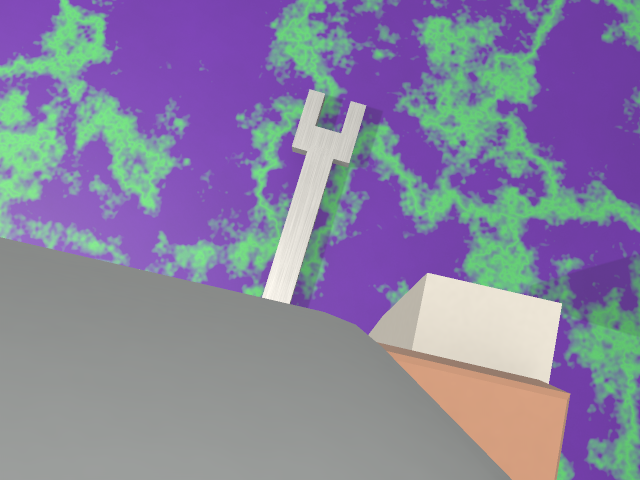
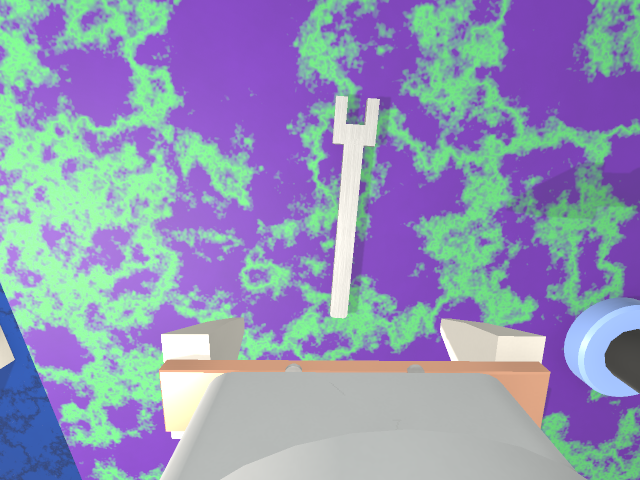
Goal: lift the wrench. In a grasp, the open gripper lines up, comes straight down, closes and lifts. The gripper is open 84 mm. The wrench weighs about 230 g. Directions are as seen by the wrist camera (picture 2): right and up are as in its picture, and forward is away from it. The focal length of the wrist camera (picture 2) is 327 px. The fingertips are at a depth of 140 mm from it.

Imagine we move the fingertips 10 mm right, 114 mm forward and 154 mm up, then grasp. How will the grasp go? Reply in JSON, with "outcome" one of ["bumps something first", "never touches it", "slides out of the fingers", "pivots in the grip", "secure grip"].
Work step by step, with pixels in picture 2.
Open fingertips: (290, 87) and (398, 88)
Their height above the table: 5 mm
Way in: clear.
Between the pads: nothing. They close 4 mm to the side of it.
Answer: {"outcome": "never touches it"}

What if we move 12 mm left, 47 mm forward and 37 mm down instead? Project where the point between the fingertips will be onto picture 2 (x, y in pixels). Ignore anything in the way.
(315, 368)

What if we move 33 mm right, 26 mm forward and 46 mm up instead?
(403, 220)

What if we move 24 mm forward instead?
(339, 312)
